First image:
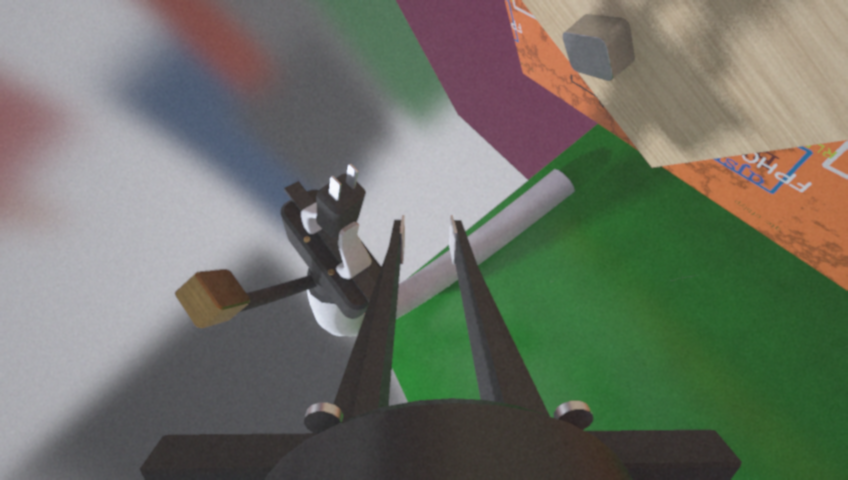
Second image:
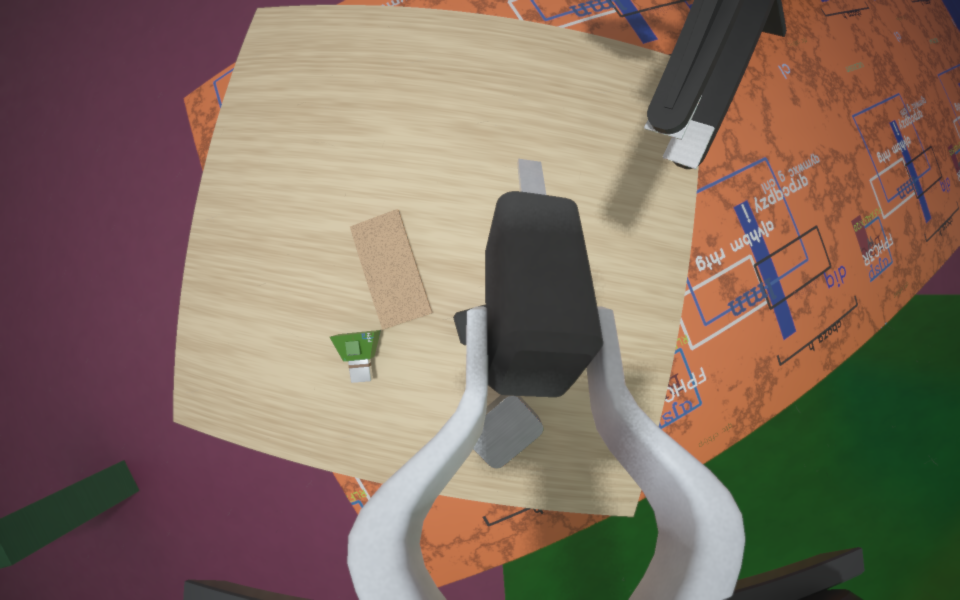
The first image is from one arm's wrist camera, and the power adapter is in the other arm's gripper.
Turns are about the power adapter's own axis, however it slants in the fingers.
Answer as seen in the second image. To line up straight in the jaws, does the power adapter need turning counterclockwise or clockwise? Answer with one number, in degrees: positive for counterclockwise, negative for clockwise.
8
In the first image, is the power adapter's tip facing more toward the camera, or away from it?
Toward
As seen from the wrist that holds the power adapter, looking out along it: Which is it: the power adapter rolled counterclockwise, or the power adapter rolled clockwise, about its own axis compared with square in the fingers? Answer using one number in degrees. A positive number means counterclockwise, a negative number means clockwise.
-8
